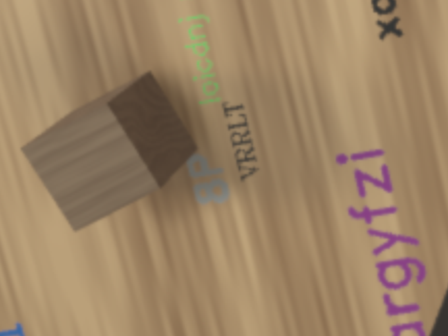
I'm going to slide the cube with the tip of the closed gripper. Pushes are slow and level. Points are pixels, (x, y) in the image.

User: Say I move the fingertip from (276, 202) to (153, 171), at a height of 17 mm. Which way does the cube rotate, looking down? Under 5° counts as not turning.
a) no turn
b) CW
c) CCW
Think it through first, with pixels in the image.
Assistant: In the image, it goes mostly left.
The center of mass is at (113, 148). Projected to the push's height, it's at (102, 158).
The push's line passes through the center of mass.
Pushing left, through the center of mass, slides it with almost no turn.
Answer: a
